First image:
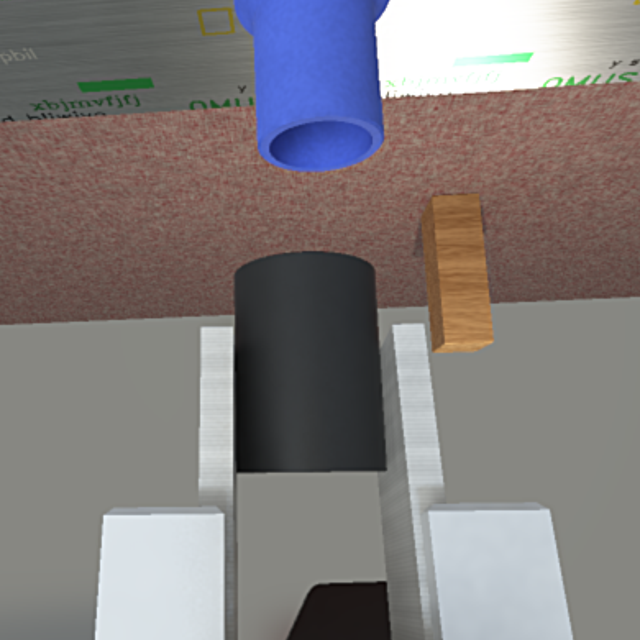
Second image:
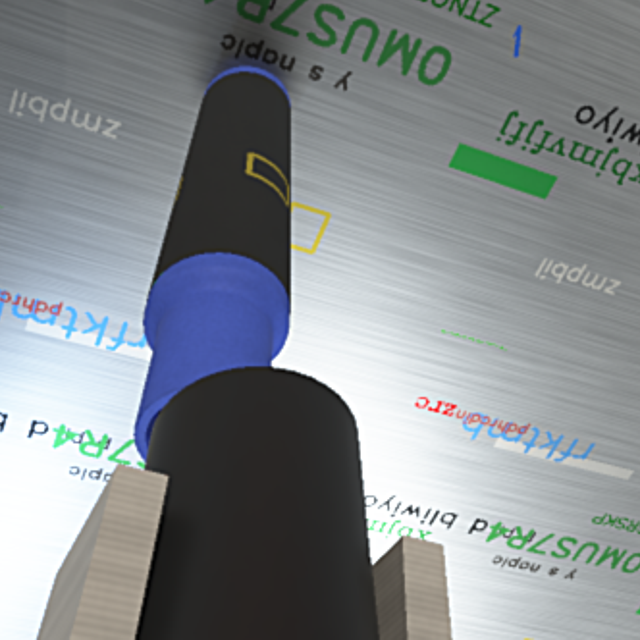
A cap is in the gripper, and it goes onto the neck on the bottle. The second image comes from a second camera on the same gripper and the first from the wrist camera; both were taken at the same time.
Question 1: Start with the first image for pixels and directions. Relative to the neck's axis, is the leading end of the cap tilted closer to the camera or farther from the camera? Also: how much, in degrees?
2° farther

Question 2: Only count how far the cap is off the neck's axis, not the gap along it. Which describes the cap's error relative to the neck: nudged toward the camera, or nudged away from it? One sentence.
It's nudged away from the camera.

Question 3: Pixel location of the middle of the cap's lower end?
[303, 273]

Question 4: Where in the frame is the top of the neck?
[320, 146]

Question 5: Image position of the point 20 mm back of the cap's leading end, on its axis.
[308, 398]

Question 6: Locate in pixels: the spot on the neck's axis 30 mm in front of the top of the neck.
[331, 357]

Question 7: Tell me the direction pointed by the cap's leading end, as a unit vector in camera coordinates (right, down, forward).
[-0.01, -0.98, 0.22]

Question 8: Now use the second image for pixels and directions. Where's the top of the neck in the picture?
[201, 437]

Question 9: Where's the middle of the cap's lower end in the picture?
[256, 442]

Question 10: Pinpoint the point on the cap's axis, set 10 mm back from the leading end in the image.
[252, 525]

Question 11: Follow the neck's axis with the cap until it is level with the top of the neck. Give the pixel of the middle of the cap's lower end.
[261, 353]

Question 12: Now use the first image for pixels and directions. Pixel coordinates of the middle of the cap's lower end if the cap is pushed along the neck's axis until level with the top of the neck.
[299, 190]
